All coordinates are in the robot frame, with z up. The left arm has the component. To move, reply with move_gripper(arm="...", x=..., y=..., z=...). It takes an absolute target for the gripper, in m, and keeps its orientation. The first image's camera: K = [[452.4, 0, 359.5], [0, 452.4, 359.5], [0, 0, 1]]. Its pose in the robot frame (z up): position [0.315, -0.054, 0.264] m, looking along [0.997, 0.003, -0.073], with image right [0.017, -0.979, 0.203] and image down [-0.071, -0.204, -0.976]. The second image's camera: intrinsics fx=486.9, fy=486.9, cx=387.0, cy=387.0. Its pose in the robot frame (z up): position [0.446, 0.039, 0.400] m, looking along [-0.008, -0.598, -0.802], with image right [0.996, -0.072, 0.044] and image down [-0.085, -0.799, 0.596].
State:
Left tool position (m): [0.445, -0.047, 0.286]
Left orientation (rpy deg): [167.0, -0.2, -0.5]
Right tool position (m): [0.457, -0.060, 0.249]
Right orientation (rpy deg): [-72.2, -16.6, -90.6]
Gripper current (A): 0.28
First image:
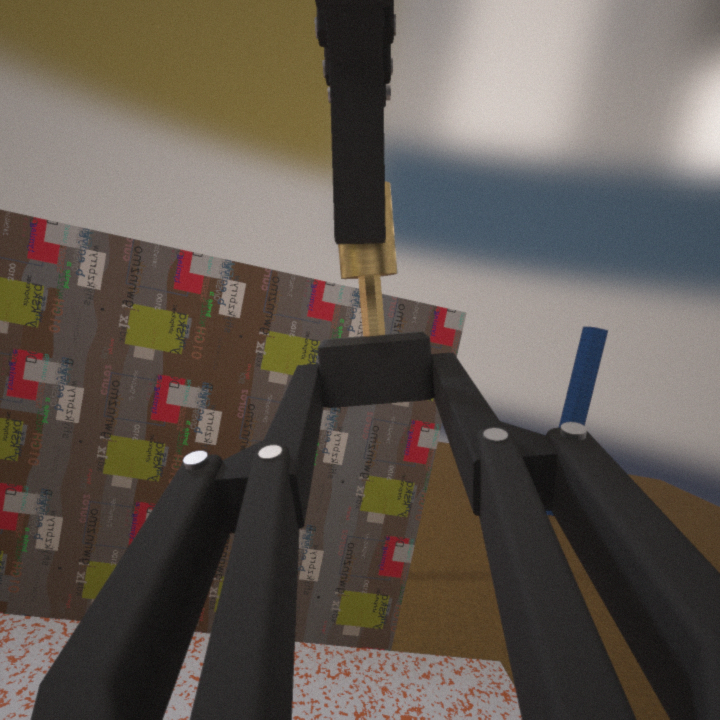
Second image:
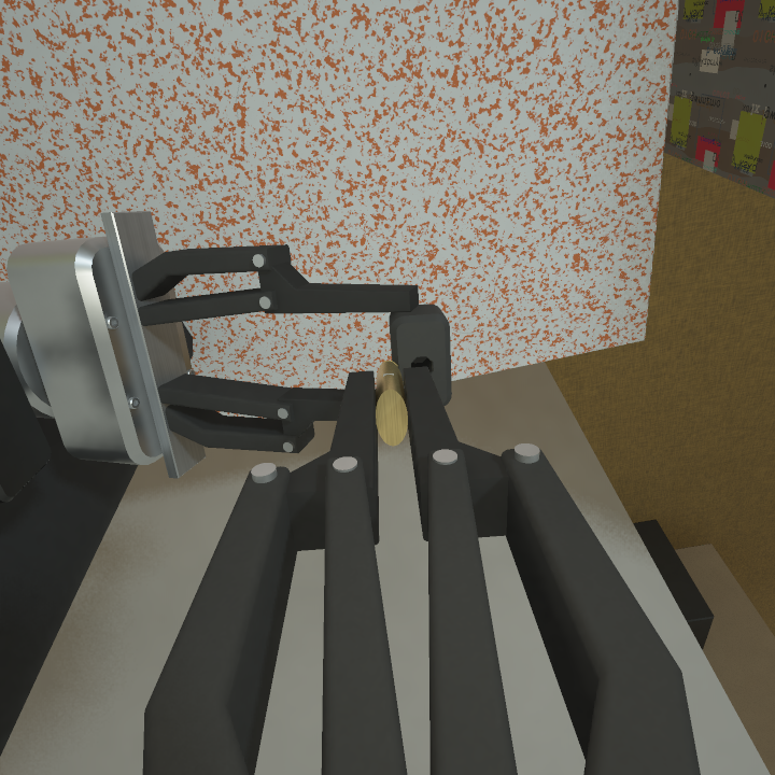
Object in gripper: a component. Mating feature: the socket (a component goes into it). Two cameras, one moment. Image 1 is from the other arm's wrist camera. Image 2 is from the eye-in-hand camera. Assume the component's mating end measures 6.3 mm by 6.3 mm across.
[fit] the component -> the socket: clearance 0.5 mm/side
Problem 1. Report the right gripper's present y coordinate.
-0.060 m
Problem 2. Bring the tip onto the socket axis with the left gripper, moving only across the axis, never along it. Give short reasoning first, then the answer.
Now at [0.445, -0.047, 0.286]
Move by [0.011, 0.000, 0.000]
x: 0.445 + 0.011 = 0.456
y: -0.047 + 0.000 = -0.047
z: 0.286 + 0.000 = 0.286
Answer: move_gripper(arm="left", x=0.456, y=-0.047, z=0.286)
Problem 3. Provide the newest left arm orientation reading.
[167.0, -0.2, -0.5]
